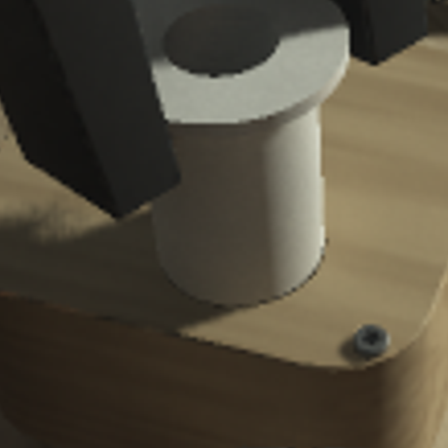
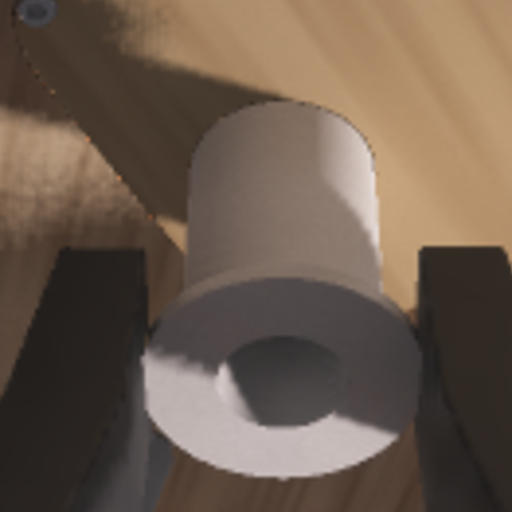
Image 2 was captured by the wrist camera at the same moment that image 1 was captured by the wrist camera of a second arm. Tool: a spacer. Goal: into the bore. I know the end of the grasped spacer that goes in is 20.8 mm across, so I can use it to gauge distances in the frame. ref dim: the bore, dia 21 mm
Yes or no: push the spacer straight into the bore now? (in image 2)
Yes. It's lined up and straight, so push it straight in.

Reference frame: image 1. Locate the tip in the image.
(240, 243)

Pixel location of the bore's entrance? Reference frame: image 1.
(241, 243)

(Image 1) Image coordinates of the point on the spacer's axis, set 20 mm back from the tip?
(229, 123)

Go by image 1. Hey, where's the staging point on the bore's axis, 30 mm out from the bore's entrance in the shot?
(223, 58)

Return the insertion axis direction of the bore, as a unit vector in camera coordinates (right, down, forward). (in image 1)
[0.02, 0.59, 0.80]

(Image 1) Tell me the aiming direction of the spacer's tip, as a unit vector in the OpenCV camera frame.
[0.02, 0.59, 0.80]

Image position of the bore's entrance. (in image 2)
(282, 175)

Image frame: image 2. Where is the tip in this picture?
(282, 176)

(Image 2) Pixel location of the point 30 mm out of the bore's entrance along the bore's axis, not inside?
(283, 364)

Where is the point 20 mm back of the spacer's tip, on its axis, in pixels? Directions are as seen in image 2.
(282, 296)

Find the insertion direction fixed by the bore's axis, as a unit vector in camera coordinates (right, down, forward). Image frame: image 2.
[-0.01, -0.61, 0.79]

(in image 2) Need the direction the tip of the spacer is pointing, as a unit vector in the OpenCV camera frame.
[-0.01, -0.61, 0.79]

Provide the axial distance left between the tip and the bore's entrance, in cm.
0.02

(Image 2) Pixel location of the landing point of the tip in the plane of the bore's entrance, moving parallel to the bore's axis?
(282, 175)

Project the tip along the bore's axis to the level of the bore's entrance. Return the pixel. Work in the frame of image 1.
(240, 243)
